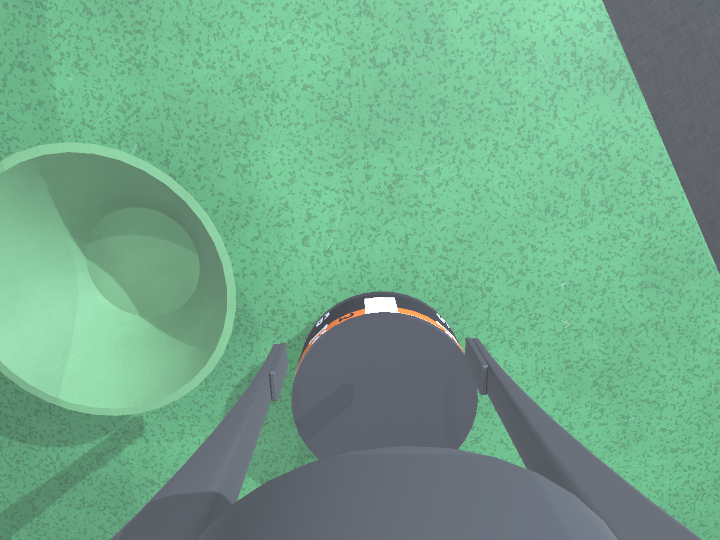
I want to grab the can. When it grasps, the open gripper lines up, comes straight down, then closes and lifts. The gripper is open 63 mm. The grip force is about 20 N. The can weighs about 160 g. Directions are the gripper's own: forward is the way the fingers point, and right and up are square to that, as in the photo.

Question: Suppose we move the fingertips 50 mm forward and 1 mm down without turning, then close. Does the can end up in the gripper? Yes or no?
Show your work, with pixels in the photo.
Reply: Open fingertips: (304, 308) and (440, 304)
Their height above the table: 20 mm
Way in: clear.
The fingers overlap it by 15 mm from their tips.
They meet a corner or a slope.
That's too steep for friction to hold.
Answer: No
